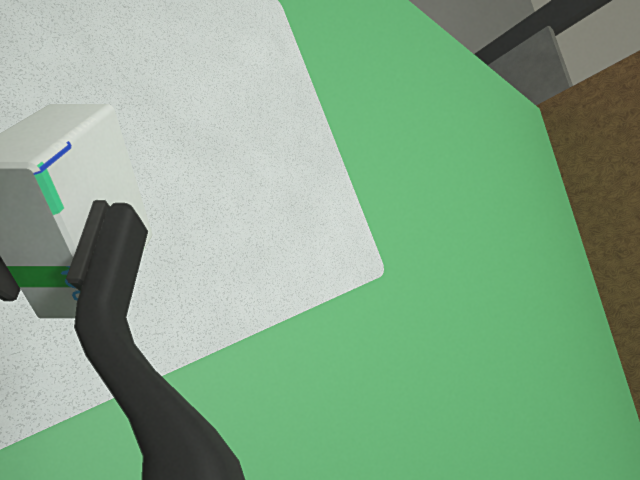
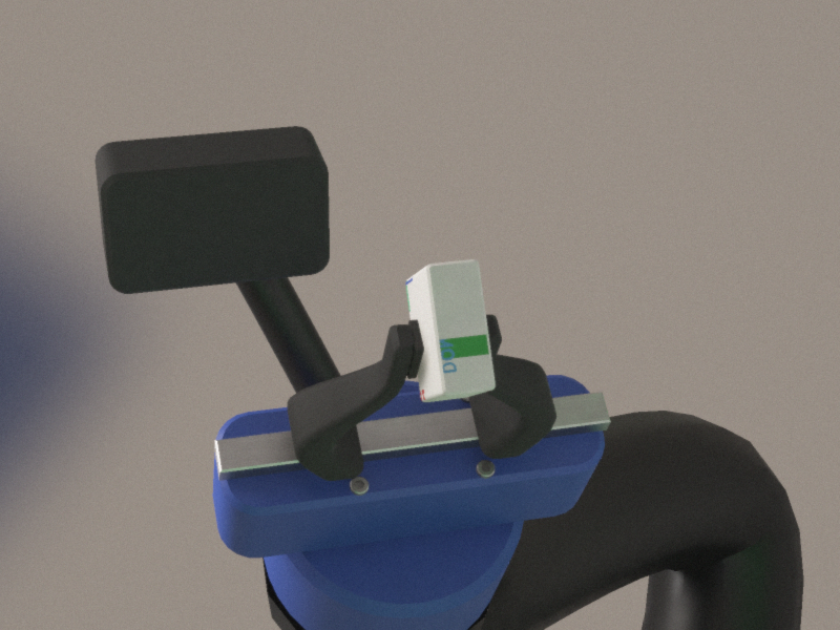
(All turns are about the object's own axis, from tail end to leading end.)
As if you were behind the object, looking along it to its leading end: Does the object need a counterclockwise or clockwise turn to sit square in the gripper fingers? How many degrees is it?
0°
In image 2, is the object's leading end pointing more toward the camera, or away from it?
Toward
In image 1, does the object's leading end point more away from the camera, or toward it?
Away
